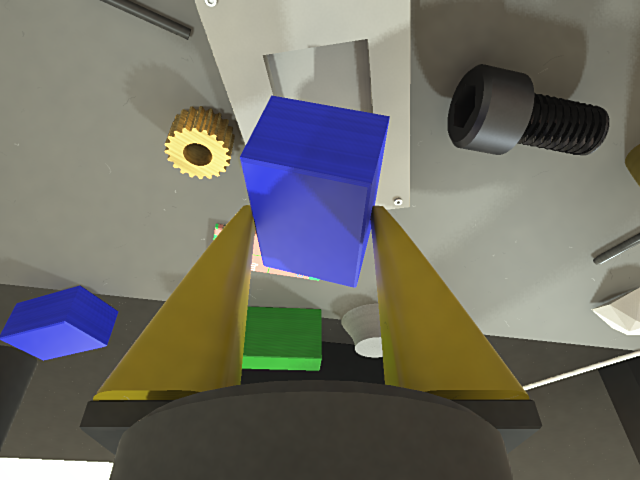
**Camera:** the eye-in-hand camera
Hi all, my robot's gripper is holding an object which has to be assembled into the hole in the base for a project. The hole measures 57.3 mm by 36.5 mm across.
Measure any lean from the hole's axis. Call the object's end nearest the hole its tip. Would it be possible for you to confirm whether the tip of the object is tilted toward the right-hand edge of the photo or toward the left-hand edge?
It is tilted toward the right-hand edge.
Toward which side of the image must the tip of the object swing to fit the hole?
Left
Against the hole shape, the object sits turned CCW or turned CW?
CW
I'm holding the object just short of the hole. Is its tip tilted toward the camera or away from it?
Toward the camera.
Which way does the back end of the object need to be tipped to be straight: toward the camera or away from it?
The back end needs to be tipped toward the camera.
